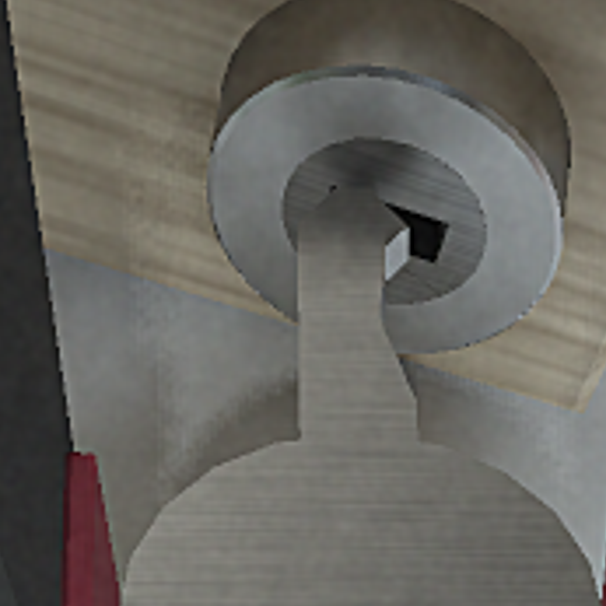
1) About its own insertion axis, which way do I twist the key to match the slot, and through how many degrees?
Clockwise, through 14 degrees.
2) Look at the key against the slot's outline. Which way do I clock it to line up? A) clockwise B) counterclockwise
A
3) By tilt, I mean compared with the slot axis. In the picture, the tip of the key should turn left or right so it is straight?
right
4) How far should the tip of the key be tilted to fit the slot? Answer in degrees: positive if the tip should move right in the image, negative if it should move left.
+7°
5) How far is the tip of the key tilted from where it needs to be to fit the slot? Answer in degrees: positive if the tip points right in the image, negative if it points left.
-7°
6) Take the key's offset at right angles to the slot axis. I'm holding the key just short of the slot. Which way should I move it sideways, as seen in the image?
Right.
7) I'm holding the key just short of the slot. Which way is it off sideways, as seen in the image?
Left.
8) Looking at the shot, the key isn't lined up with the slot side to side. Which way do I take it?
Right
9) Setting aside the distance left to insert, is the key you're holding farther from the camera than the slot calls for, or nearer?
Nearer
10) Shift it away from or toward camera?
Away
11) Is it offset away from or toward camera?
Toward
